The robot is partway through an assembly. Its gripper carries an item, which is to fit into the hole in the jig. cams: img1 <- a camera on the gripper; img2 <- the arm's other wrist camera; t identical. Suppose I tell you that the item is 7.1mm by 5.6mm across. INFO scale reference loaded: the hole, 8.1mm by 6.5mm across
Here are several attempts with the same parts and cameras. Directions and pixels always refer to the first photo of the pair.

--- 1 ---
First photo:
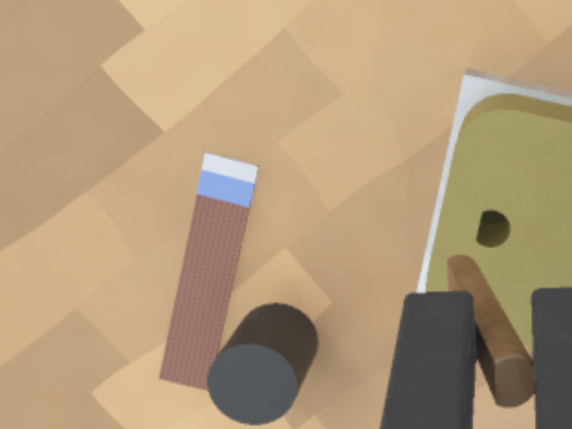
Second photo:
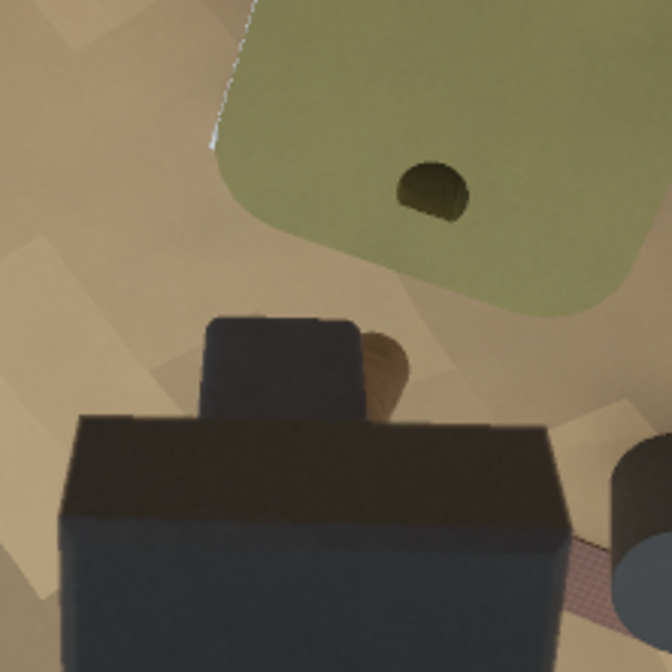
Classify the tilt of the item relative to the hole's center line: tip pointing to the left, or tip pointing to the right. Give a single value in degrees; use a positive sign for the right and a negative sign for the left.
-12.0
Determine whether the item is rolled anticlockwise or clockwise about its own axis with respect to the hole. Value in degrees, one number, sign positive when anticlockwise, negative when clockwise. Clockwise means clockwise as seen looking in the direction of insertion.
14.7
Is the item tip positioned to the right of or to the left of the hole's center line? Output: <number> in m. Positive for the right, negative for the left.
-0.005
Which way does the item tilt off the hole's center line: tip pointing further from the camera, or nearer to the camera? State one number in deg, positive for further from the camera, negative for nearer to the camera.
6.1
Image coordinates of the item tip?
(458, 274)
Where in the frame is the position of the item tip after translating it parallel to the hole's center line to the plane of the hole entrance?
(468, 217)
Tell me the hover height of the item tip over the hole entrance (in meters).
0.029 m

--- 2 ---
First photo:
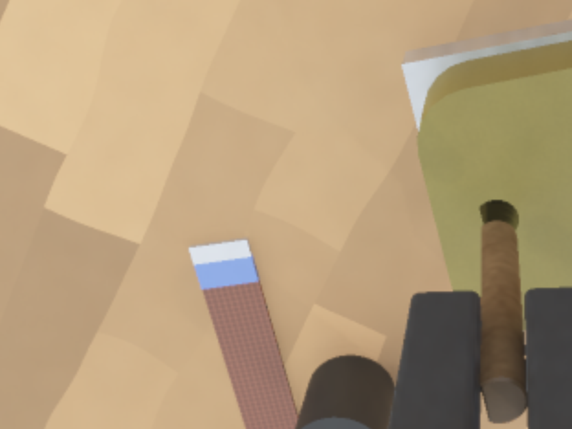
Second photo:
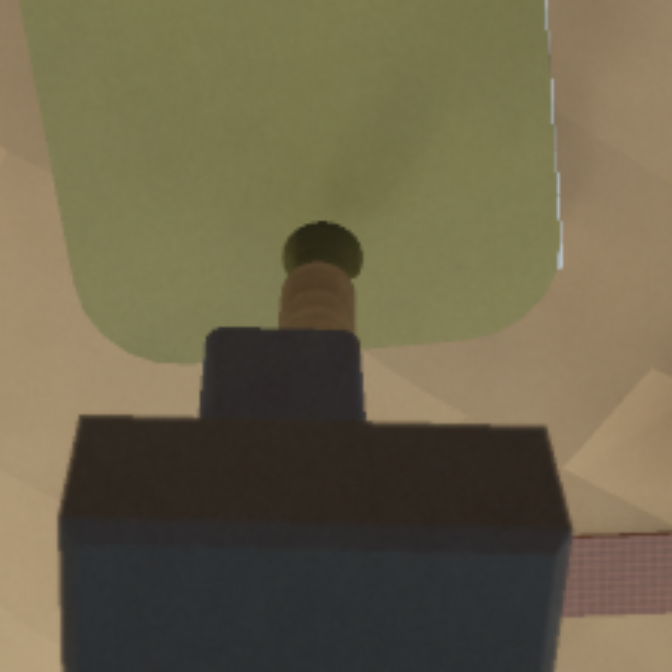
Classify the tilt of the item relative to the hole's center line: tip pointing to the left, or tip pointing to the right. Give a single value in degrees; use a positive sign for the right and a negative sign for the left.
-0.1
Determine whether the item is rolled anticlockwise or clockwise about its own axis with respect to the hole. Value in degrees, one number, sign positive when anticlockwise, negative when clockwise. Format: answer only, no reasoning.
0.0
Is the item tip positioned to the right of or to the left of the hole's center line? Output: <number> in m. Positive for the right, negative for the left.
0.000
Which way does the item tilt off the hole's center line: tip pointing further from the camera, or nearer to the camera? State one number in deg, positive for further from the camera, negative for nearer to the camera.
0.0
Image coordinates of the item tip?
(496, 238)
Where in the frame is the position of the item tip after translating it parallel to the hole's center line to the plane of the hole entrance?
(496, 218)
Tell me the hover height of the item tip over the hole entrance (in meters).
0.007 m

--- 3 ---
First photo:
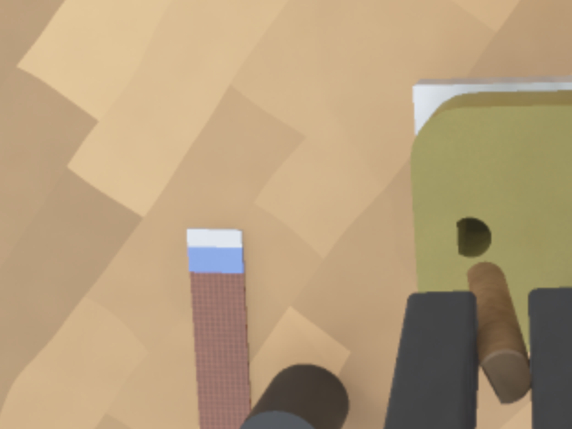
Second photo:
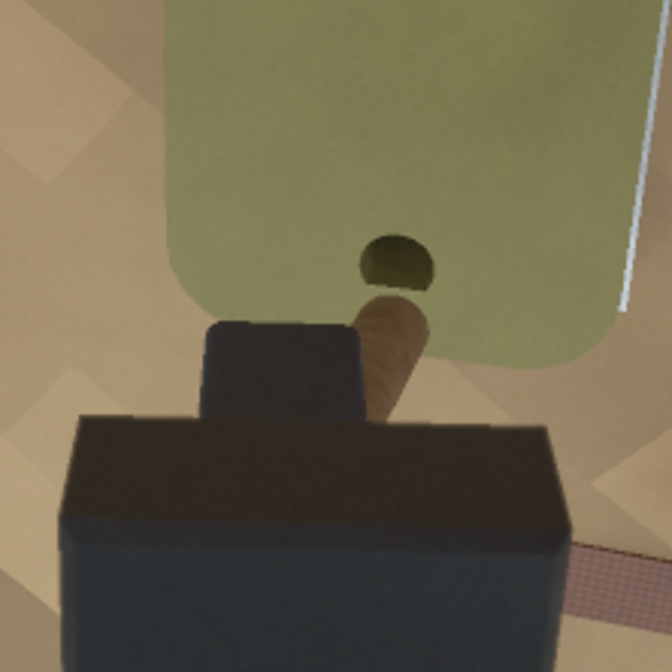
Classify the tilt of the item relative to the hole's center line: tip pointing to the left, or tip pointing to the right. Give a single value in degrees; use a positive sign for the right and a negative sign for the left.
-6.6
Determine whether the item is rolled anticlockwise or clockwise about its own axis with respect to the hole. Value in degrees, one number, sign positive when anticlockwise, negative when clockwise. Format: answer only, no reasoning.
25.2
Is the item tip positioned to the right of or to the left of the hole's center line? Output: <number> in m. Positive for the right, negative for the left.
0.005
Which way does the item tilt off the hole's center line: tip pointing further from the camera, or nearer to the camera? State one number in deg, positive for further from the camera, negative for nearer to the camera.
8.0
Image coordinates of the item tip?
(484, 281)
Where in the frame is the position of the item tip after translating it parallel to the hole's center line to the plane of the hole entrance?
(492, 246)
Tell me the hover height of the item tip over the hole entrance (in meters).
0.017 m

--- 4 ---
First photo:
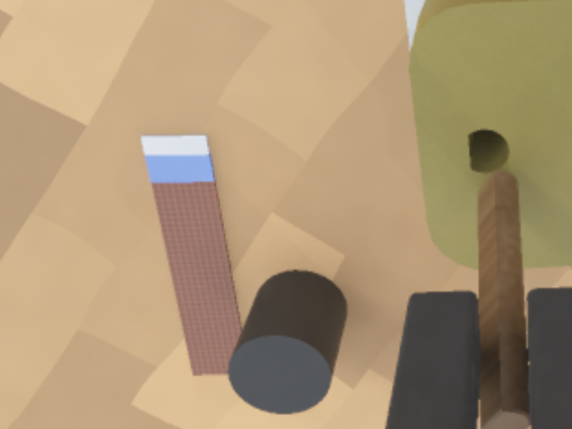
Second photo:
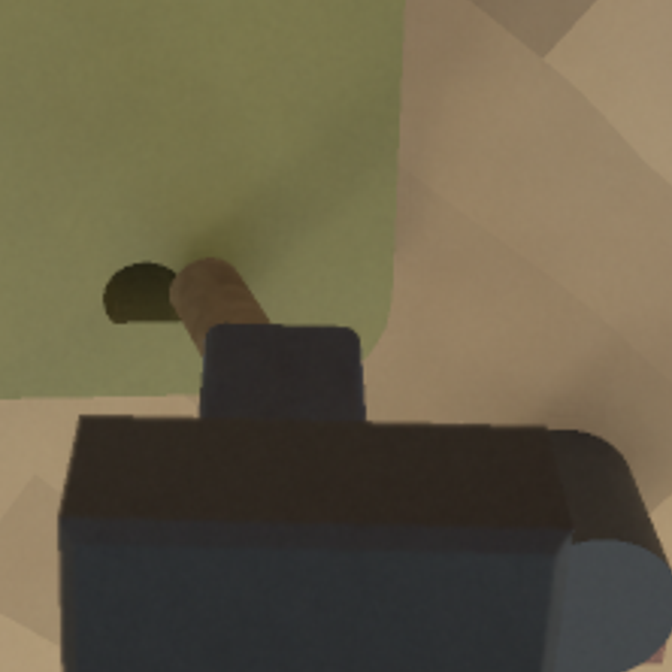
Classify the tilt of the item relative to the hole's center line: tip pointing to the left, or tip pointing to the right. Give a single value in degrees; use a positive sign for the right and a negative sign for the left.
-1.6
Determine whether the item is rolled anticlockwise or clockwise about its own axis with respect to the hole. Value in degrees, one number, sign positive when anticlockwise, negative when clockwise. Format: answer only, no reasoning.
-32.2
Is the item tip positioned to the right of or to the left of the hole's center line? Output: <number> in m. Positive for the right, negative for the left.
0.002
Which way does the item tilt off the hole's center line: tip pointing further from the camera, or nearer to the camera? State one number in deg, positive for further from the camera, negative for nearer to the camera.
-16.3
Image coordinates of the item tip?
(496, 183)
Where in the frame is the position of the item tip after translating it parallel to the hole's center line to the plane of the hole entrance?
(496, 180)
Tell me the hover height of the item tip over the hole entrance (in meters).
0.001 m

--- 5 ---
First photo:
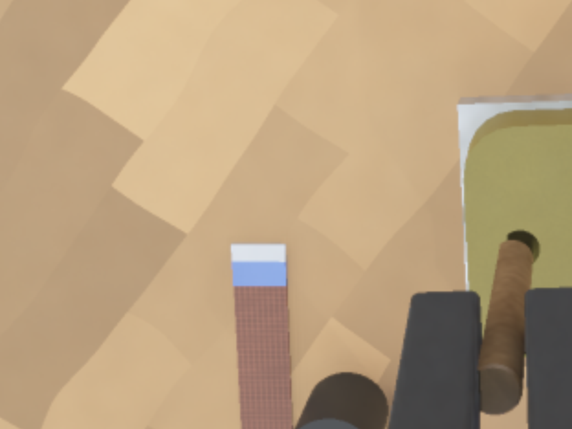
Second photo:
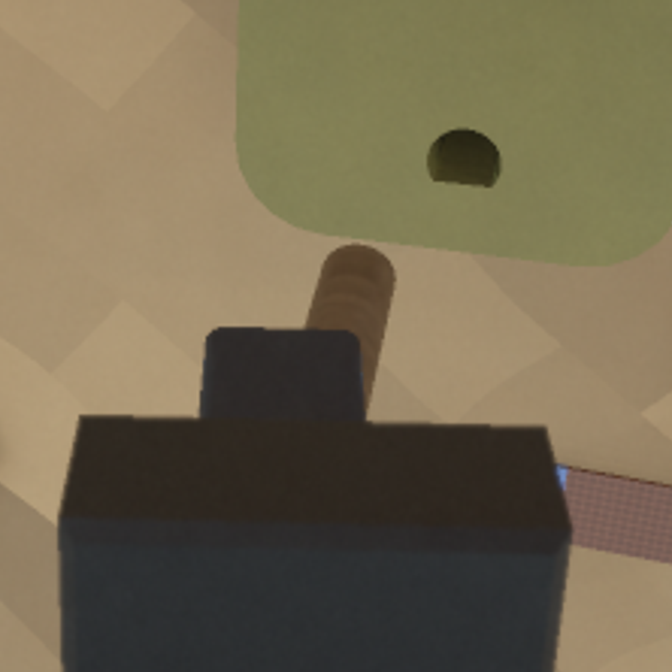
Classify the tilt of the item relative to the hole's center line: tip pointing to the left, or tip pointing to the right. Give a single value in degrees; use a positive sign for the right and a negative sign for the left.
2.8
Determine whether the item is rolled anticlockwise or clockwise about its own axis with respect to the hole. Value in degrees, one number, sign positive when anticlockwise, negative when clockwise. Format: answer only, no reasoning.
0.0
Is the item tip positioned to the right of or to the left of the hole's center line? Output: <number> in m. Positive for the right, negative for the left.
-0.001
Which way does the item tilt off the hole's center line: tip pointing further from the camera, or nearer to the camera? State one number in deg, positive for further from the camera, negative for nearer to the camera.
-1.6
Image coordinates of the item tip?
(512, 258)
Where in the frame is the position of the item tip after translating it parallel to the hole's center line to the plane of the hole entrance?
(513, 214)
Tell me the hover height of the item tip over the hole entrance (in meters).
0.025 m

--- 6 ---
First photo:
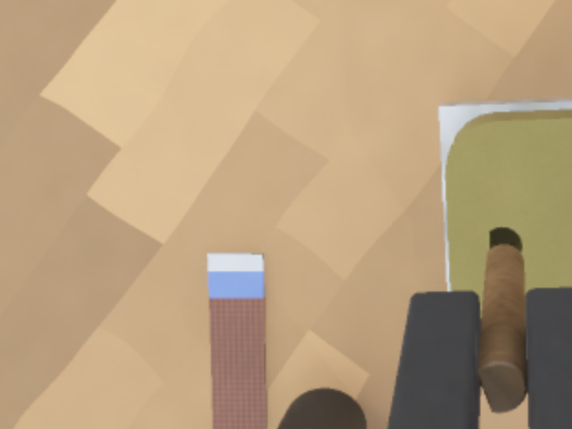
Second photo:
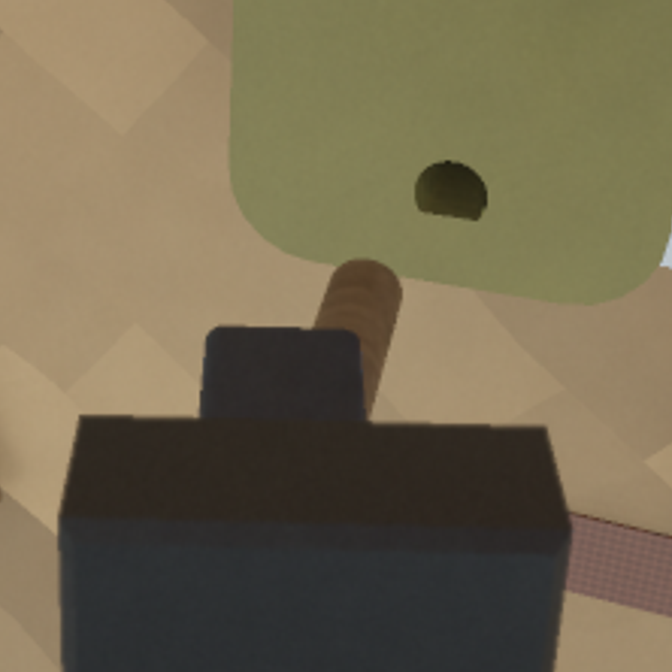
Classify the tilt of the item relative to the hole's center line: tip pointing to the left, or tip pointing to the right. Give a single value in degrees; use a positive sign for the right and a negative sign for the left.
1.6
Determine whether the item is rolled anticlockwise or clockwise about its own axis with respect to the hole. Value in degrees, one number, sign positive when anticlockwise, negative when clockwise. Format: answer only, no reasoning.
17.5
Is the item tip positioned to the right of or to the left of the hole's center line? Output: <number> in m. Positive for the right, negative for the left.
0.000
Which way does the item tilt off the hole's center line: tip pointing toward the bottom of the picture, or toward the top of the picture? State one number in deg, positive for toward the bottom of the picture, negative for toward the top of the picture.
-4.9
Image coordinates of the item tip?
(503, 263)
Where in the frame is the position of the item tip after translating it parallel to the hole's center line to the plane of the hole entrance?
(502, 229)
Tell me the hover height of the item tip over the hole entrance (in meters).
0.024 m
